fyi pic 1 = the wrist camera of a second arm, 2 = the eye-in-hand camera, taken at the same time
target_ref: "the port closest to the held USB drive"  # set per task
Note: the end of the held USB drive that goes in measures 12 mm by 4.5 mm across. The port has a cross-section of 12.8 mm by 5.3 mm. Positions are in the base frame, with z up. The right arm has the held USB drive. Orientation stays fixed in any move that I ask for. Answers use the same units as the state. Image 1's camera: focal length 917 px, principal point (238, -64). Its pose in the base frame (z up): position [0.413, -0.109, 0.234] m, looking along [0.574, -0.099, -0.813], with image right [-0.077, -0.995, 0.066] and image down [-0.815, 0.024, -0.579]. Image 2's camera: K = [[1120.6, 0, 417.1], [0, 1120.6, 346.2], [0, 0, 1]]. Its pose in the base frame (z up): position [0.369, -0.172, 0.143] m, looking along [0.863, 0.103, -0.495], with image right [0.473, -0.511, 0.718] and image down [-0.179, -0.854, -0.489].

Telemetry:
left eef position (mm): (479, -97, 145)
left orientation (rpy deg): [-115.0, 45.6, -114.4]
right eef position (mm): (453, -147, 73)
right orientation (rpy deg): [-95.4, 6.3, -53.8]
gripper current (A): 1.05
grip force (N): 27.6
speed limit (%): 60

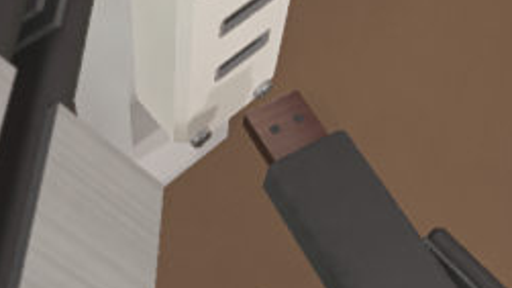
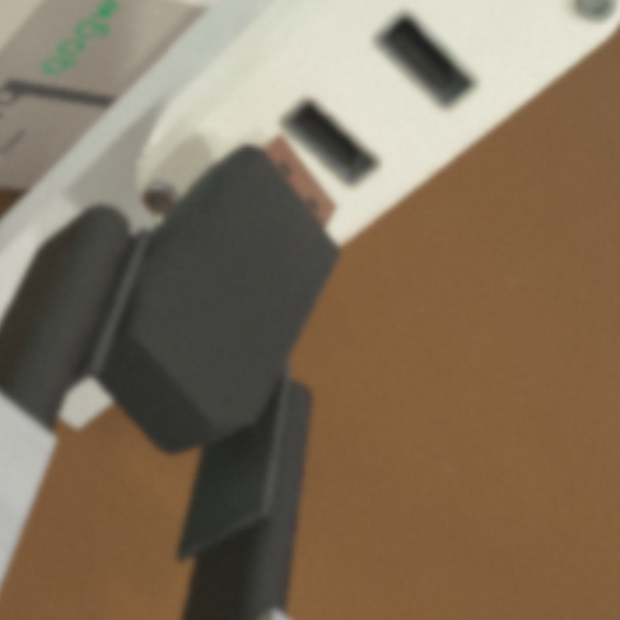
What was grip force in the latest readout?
27.6 N
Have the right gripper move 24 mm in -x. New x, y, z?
(429, -147, 73)
